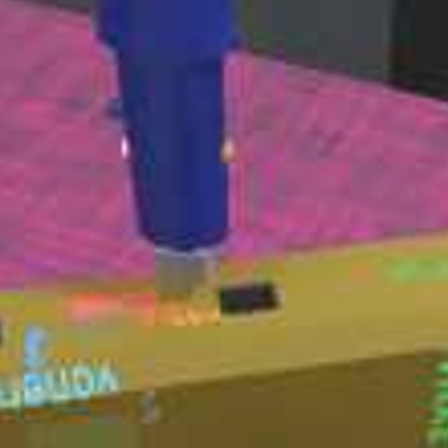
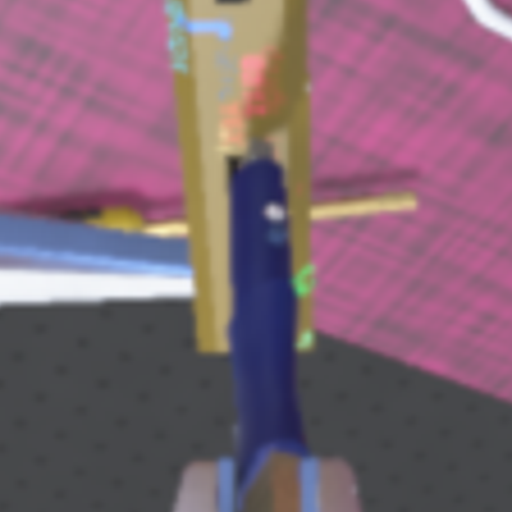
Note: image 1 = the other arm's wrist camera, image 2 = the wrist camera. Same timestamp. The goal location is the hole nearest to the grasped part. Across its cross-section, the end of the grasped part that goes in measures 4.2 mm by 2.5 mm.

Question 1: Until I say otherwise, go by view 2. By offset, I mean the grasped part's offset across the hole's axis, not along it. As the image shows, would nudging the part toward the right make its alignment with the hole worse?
Yes
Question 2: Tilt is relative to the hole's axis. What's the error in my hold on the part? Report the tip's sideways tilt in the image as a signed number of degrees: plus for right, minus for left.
-2°
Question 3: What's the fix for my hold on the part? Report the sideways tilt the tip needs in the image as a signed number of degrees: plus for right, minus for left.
2°
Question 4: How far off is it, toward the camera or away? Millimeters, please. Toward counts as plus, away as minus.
+5.0 mm
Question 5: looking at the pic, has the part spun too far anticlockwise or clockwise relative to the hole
clockwise
